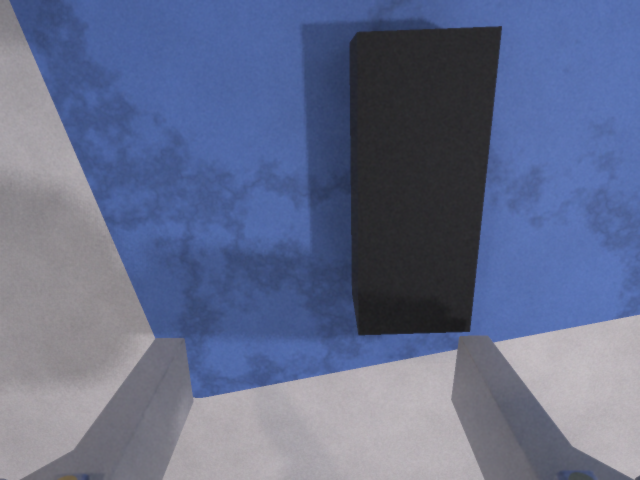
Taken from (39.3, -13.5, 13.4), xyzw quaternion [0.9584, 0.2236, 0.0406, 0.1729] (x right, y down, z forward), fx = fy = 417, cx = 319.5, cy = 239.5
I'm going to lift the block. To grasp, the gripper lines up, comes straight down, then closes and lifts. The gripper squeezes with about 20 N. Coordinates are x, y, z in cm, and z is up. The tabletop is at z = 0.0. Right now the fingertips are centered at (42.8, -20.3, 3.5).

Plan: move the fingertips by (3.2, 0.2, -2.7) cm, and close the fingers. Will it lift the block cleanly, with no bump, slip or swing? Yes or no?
No
